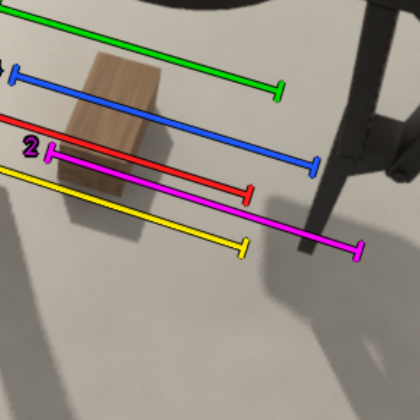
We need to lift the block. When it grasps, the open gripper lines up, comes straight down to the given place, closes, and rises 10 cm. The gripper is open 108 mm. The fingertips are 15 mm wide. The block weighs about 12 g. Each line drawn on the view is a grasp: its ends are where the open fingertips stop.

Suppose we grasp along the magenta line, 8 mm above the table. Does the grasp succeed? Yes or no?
No
